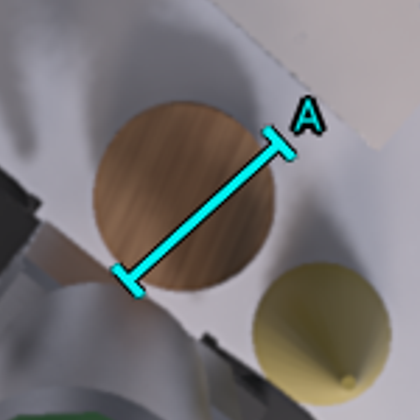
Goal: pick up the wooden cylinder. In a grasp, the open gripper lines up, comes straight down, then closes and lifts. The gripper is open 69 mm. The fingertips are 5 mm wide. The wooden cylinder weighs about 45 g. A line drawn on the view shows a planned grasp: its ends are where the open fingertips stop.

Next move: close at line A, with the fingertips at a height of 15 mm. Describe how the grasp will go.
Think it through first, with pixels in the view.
Open fingertips: [128, 281] and [279, 143]
Way in: clear.
The fingers overlap it by 11 mm from their tips.
Width at the pads: 58 mm
Once gripped, the pads press on it about 10° from head-on.
Weight: about 45 g
Center of mass: [183, 192], 9 mm horizontally from the middle of where it's gripped
The pads can hold that.
Answer: It's held firmly, and lifts cleanly.
